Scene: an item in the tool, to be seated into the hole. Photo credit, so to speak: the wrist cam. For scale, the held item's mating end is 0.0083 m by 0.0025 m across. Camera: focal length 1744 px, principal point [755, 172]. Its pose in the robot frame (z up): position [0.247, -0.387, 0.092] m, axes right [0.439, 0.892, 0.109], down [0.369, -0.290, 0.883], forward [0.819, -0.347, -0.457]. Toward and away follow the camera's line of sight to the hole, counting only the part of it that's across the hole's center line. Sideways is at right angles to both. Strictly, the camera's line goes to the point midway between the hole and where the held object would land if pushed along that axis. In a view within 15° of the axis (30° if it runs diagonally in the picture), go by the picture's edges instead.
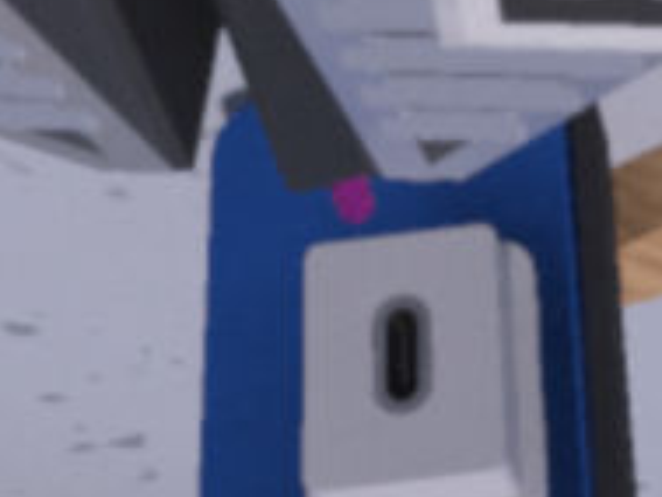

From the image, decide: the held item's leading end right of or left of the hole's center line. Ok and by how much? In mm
3.5 mm right
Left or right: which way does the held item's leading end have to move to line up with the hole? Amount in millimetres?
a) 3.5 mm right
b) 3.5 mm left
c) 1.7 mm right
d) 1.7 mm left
b
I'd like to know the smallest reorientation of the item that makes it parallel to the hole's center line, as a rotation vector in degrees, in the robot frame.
[1, 3, 6]
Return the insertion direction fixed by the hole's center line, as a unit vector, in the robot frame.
[0.92, -0.39, 0.00]
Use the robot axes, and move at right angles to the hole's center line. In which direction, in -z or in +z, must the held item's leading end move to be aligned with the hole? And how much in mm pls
2.1 mm +z
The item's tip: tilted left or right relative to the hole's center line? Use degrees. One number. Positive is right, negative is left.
-6
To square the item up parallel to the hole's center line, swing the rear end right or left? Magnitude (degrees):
6 deg left
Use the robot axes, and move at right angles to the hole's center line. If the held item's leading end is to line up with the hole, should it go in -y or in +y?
-y
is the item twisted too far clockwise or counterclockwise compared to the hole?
counterclockwise
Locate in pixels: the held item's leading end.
[346, 174]
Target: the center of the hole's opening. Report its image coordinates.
[402, 353]
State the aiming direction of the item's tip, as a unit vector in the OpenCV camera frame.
[-0.04, 0.51, 0.86]
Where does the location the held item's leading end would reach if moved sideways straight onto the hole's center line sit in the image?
[305, 206]
